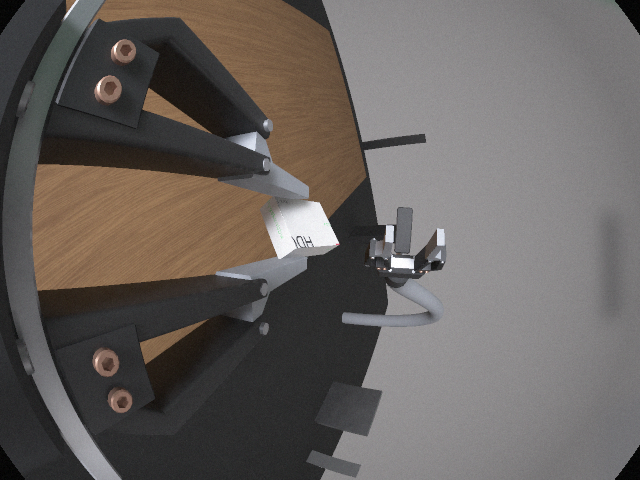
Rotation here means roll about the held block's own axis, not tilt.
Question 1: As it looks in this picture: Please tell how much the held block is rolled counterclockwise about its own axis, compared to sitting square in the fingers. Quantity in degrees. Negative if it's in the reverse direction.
31.2
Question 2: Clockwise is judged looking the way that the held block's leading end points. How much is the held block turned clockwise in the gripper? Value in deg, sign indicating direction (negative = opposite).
-31.2
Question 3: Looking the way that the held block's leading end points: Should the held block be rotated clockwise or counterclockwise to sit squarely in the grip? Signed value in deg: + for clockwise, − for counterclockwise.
31.2
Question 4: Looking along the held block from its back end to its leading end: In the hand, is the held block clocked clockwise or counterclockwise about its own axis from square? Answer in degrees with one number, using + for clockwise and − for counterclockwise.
-31.2
